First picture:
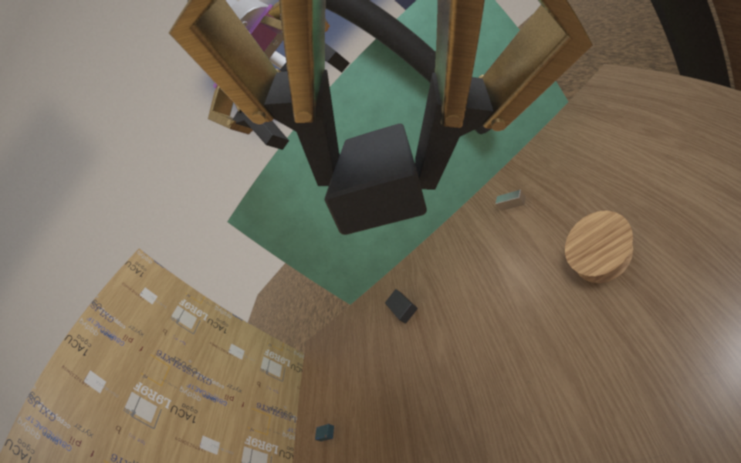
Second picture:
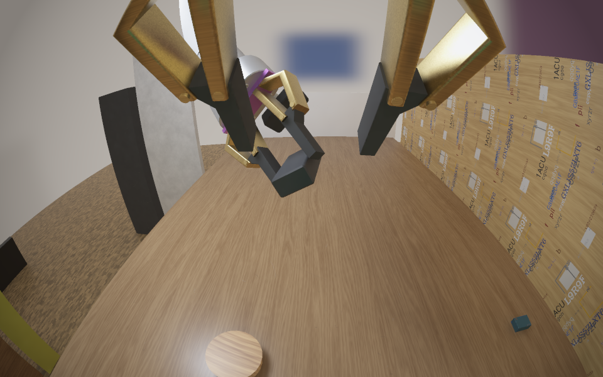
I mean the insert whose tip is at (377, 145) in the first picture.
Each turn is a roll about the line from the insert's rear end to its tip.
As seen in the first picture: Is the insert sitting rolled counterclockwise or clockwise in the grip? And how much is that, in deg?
19 deg counterclockwise

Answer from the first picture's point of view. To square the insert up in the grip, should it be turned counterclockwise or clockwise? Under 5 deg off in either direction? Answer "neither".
Clockwise

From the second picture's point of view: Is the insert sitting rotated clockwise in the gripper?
Yes
